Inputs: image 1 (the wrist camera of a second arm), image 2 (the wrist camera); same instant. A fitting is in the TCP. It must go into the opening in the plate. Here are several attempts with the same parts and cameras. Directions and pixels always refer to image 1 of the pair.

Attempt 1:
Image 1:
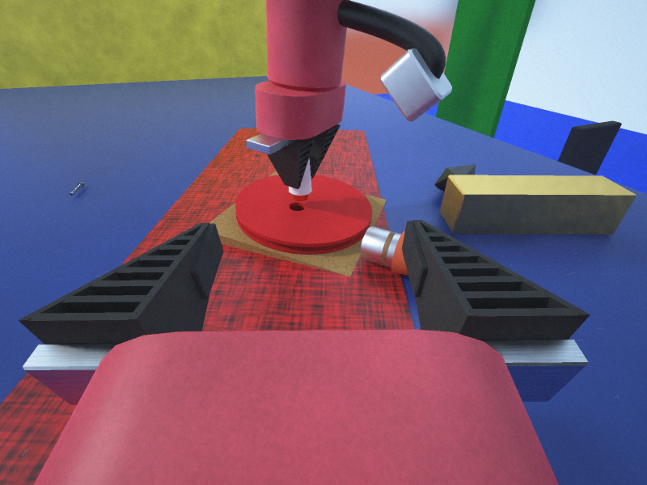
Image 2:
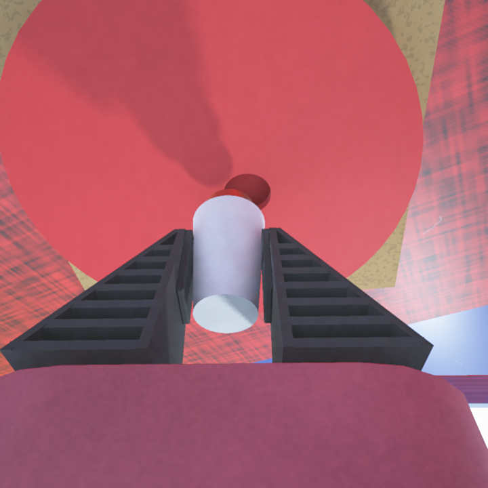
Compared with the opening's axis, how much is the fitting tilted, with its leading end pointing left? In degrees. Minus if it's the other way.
-3
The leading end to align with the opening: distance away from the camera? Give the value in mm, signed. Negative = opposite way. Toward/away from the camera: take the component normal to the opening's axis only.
-4.8
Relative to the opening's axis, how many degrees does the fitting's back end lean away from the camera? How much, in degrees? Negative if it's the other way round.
1

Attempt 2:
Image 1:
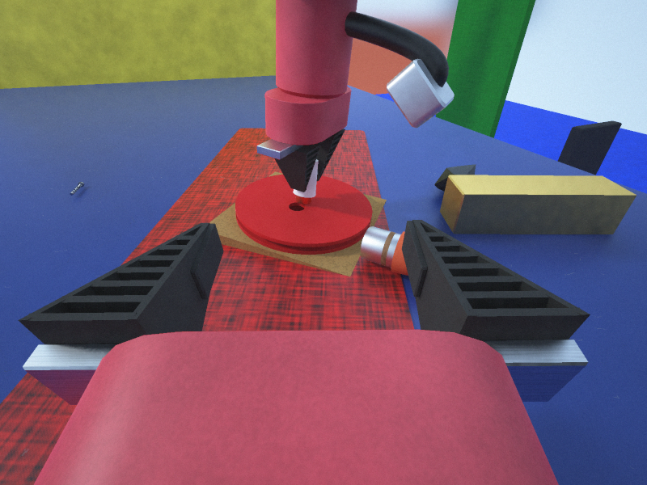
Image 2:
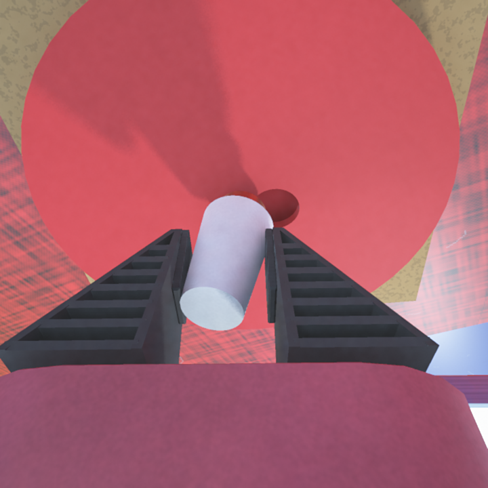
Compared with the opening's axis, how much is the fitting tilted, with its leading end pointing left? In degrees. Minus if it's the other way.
5
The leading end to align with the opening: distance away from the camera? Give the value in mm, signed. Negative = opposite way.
-8.3
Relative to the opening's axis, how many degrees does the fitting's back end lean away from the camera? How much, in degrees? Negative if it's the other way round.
9
